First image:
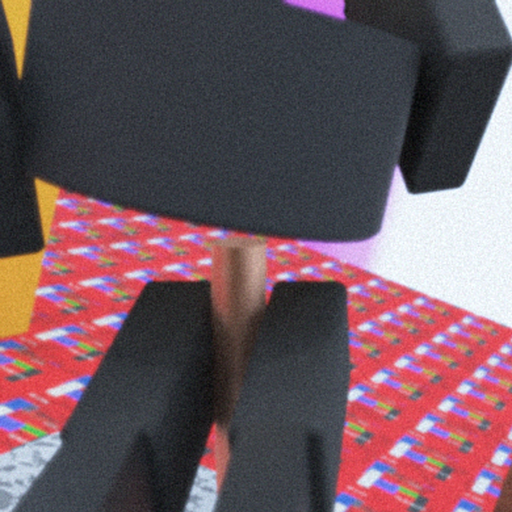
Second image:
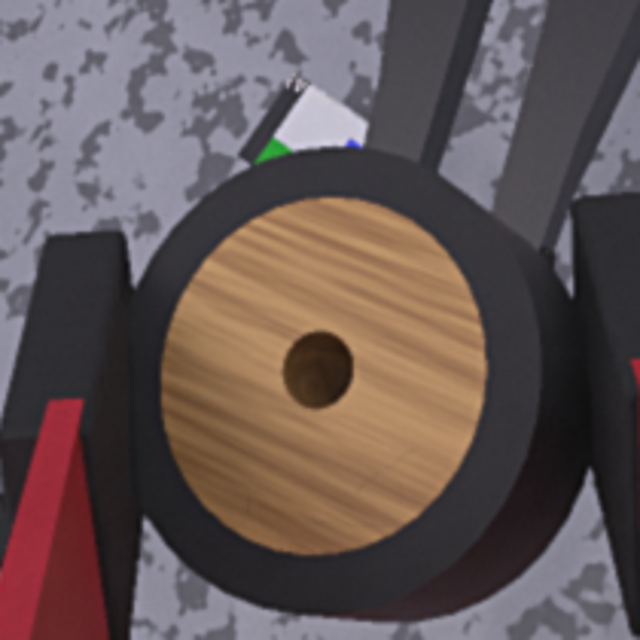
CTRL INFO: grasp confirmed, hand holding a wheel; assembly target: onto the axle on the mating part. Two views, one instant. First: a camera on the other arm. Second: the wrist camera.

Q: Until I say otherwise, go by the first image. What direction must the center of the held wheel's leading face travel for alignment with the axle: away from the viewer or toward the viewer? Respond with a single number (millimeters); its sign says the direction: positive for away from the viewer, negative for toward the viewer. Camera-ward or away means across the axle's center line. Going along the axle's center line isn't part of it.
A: +1.6
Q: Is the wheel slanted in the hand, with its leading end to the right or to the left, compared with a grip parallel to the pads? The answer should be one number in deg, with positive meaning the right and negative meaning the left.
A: -19
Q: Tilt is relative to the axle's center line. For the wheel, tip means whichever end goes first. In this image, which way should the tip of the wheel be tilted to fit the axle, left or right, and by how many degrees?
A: Right, 12 degrees
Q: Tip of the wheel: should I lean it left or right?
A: Right.
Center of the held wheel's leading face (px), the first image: (205, 196)
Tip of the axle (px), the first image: (238, 242)
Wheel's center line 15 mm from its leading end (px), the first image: (229, 66)
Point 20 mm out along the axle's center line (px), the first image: (235, 70)
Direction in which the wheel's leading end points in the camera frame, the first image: [-0.23, 0.95, 0.22]
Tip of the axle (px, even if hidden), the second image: (368, 423)
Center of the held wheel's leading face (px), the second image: (397, 402)
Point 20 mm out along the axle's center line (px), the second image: (336, 399)
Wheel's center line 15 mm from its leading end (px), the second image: (344, 380)
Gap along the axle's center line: 5.7 mm
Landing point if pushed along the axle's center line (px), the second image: (405, 408)
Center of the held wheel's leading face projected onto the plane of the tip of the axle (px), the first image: (206, 244)
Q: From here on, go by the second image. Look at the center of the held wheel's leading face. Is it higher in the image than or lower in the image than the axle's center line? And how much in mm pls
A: 1.4 mm higher
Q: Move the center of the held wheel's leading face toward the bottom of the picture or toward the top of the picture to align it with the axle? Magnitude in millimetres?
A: 1.4 mm down
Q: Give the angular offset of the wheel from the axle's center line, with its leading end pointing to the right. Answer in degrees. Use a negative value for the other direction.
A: +11
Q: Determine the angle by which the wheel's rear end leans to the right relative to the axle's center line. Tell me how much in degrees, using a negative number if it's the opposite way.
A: -11
